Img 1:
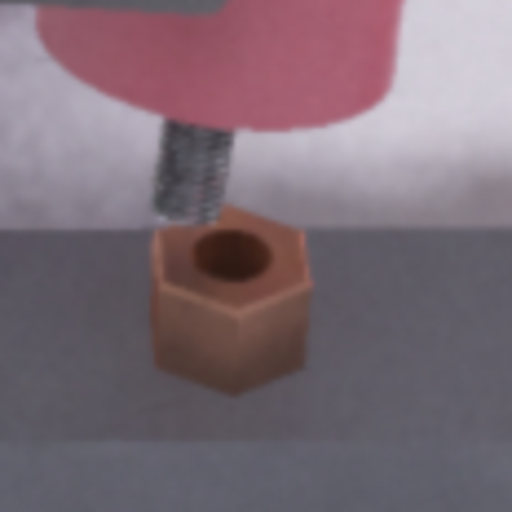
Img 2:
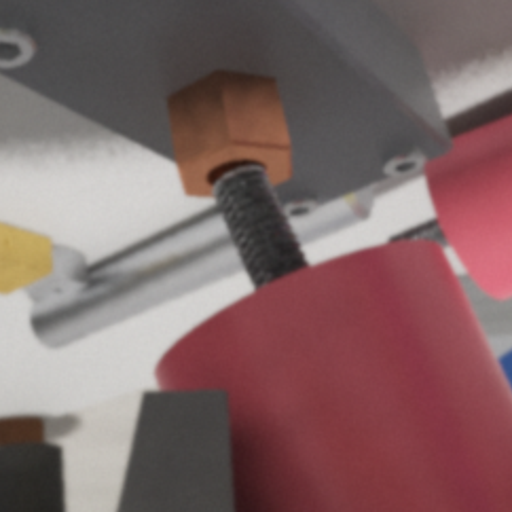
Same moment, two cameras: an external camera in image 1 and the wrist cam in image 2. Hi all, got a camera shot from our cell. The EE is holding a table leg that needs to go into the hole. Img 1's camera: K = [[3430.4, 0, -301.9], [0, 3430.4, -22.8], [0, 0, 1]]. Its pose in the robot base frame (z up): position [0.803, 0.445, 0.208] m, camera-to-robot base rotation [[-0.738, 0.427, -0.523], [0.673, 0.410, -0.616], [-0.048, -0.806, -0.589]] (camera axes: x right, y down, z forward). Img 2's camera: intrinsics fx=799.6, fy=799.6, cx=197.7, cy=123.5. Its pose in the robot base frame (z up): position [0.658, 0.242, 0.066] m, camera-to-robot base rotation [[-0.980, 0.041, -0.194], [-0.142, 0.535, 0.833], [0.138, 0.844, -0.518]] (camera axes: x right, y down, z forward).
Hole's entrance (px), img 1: (231, 255)
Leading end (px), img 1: (184, 209)
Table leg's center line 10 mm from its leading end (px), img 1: (204, 99)
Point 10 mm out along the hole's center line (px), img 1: (237, 158)
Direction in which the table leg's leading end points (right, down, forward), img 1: [-0.09, 0.89, 0.44]
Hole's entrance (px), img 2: (236, 174)
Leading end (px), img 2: (238, 181)
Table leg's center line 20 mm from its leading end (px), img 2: (325, 372)
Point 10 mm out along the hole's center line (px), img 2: (252, 262)
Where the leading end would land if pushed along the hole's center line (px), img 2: (233, 155)
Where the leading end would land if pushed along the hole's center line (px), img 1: (183, 237)
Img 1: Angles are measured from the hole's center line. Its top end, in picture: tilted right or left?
right
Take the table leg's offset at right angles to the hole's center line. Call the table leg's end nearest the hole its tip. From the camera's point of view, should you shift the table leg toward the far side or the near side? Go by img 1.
The near side
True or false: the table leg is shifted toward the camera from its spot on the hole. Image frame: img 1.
False
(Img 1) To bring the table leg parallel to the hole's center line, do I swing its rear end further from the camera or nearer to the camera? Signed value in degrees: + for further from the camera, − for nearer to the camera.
-11
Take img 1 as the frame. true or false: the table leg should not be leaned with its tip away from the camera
false
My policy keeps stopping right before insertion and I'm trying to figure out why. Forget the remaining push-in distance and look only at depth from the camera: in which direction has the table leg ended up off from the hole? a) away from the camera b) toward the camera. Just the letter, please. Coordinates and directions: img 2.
b
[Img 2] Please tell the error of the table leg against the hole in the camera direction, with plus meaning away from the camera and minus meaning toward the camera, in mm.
-4.3 mm
